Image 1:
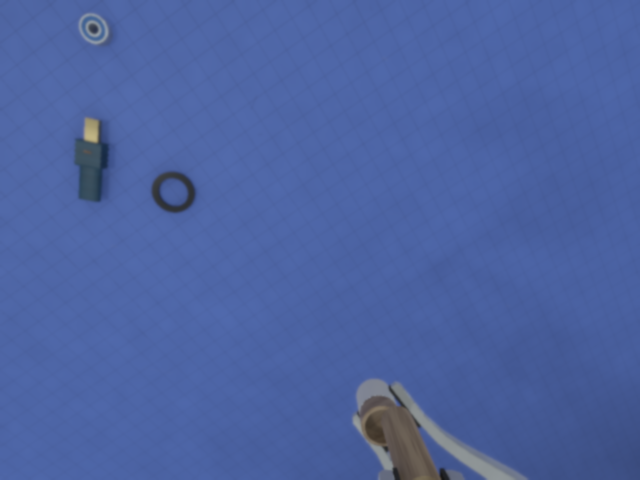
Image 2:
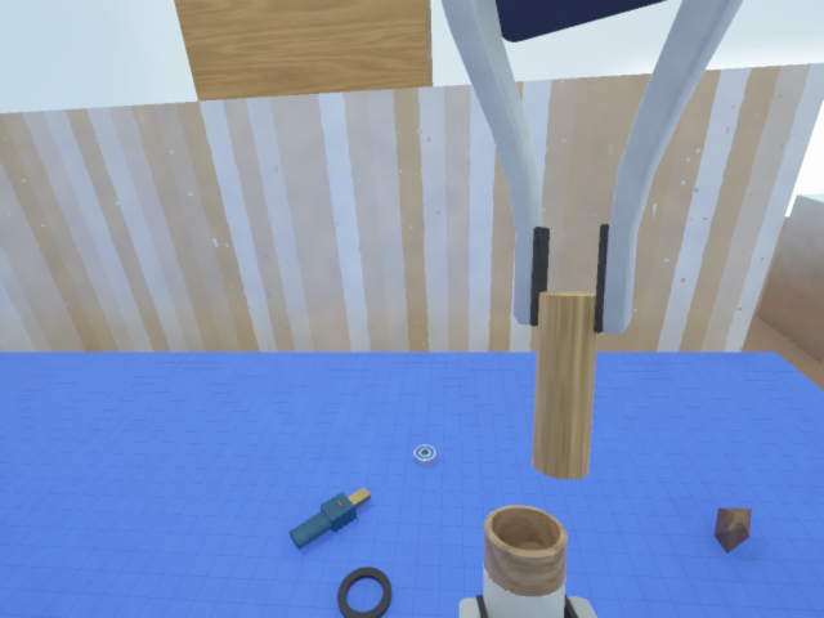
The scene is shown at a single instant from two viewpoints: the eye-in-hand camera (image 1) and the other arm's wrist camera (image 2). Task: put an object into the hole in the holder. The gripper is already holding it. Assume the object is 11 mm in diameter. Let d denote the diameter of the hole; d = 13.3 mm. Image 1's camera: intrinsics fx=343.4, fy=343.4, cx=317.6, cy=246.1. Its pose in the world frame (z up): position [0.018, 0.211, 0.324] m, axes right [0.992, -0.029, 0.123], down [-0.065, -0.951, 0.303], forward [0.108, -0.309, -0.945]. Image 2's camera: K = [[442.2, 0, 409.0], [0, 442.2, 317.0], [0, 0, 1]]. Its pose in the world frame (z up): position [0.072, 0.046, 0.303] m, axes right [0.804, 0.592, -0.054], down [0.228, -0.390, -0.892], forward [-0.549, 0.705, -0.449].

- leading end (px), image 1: (397, 421)
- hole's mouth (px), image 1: (382, 426)
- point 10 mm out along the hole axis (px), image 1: (386, 443)
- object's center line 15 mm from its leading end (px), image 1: (406, 447)
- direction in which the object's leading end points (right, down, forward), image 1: [0.04, -0.02, 1.00]
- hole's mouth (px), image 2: (525, 527)
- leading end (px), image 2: (559, 466)
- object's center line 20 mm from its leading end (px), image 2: (564, 370)
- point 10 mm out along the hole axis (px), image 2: (526, 481)
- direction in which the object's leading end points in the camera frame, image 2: [0.00, 0.99, 0.14]
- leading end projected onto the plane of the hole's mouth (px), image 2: (557, 513)
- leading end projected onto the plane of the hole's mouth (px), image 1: (391, 405)

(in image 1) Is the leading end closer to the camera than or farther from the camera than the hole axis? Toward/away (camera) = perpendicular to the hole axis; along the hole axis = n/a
closer

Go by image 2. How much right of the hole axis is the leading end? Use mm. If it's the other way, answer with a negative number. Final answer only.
6.2
